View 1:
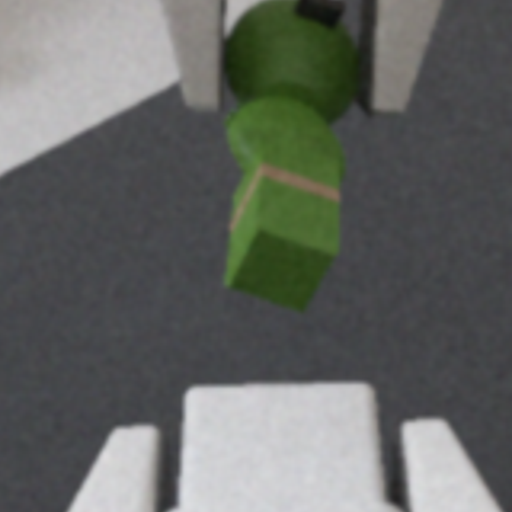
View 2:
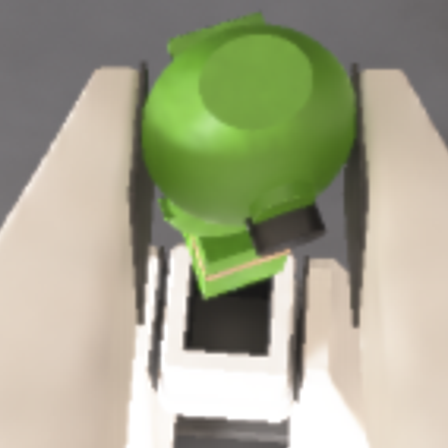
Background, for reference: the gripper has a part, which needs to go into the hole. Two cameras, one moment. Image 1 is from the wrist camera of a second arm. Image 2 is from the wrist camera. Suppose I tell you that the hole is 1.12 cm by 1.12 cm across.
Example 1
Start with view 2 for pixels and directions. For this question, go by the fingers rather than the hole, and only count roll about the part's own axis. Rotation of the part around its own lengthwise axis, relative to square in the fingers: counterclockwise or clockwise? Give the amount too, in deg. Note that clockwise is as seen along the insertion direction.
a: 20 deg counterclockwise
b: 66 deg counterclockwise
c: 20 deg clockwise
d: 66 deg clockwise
a
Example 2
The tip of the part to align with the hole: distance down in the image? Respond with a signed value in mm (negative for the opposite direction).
+0.4
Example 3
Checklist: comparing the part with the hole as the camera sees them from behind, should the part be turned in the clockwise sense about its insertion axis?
Yes
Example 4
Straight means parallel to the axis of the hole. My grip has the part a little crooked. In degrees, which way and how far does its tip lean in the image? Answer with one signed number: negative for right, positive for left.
3°
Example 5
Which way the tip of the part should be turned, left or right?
It should be turned to the right.
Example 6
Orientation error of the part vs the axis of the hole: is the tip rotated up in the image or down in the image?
up
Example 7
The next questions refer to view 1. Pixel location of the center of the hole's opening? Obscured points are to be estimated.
(281, 450)
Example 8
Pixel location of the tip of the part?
(281, 272)
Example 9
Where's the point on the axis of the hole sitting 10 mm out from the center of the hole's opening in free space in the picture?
(279, 381)
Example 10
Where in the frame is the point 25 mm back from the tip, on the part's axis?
(287, 147)
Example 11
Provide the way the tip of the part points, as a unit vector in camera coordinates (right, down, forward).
[-0.03, 0.63, -0.78]
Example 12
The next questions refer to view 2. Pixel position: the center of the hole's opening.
(229, 309)
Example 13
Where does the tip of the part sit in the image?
(230, 246)
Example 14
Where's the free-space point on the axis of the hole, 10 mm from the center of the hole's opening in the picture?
(228, 291)
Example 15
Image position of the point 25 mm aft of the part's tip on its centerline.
(239, 188)
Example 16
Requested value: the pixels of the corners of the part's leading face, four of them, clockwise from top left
(180, 222), (253, 197), (280, 271), (205, 296)
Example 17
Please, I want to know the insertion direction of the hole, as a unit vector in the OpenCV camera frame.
[0.01, 0.49, 0.87]
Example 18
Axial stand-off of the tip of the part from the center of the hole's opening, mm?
29.1 mm
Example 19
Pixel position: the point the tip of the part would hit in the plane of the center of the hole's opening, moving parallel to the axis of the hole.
(232, 306)
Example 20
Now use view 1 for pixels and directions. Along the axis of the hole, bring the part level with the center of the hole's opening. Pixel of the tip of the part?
(285, 454)
